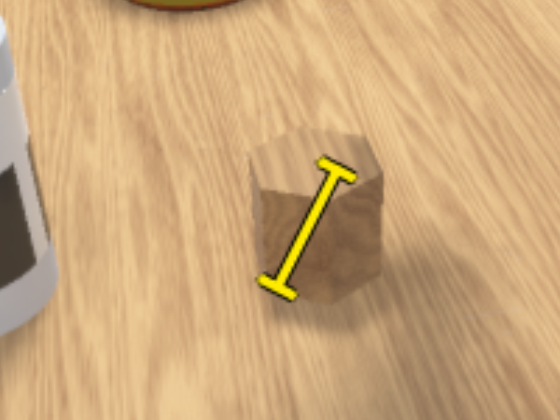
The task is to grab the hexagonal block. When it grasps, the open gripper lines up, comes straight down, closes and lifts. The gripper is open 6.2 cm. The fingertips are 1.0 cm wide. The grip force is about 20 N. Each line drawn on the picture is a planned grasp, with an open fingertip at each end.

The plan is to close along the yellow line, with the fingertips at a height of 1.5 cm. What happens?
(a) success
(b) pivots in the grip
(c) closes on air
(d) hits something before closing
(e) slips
a
